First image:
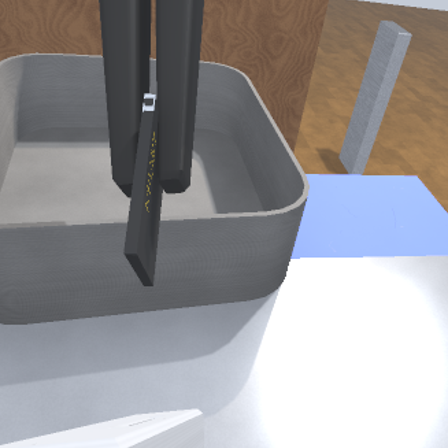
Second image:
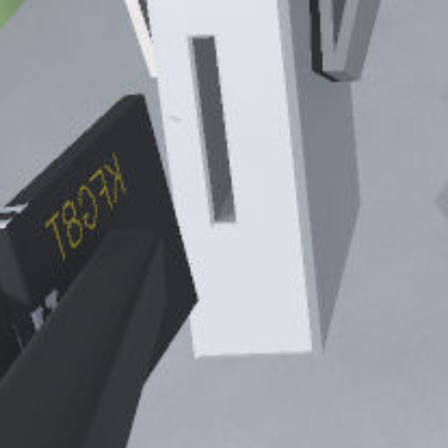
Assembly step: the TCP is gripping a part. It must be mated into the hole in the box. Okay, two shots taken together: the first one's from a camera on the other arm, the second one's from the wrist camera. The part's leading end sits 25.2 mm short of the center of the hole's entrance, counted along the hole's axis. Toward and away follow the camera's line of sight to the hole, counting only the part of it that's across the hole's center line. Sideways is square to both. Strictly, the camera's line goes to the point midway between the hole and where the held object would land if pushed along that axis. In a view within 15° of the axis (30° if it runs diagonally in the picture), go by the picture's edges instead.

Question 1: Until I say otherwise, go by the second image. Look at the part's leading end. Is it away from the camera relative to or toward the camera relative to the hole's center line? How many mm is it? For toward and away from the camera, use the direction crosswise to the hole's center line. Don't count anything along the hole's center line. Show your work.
The second image: leading end at (163, 200), hole at (214, 133)
The first image: leading end at (140, 272), hole at (141, 420)
Let g be the gap along the axis, d the offset away from the second image's camera, and s the offset to the right in the second image
s ≈ -1.2 mm
In the second image it looks 8.6 mm out along the axis: 0.4 g + 0.91 d + 0.01 s = 8.6
In the first image it looks 25.1 mm out along the axis: 1.0 g + 0.03 d + 0.03 s = 25.1
Solving: g = 25.2 mm, d = -1.6 mm
Final answer: toward, 1.6 mm
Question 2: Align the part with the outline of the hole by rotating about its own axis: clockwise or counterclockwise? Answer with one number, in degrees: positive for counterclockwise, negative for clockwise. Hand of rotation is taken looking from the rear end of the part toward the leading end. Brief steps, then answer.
Across its leading end, its midline runs from (134, 93) to (190, 300)
Matched to the hole, that would run from (147, 92) to (177, 301)
So it's rolled about 7° counterclockwise
Final answer: -7
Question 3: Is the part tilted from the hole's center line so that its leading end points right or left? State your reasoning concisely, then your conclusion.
Leading end at (163, 200)
10 mm back along its center line: (129, 241)
If it were straight, that would be at (138, 240)
The difference has a component of 8.0 px left
At about 10.41 px/mm, that's 8.0 / 10.41 = 0.8 mm
Its rear end leans asin(0.8 / 10) = 5° that way, so its leading end points right
Final answer: right
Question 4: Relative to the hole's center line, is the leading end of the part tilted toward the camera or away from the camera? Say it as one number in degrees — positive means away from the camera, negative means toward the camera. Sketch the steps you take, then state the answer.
If it were straight, the part would be seen about 27° from end-on
It's seen about 31° from end-on
Its rear end leans 31 - 27 = 4° away from the camera, so its leading end points toward the camera
Final answer: -4
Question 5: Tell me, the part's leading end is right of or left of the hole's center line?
left
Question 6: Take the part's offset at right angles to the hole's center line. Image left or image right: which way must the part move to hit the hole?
Image right
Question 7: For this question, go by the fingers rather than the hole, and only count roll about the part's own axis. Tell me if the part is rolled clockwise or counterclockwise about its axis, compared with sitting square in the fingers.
counterclockwise
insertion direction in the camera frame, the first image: [0.09, 0.92, -0.38]
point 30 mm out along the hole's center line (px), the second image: (154, 237)
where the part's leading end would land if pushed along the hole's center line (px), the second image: (211, 118)
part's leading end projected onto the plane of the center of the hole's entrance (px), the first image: (138, 421)
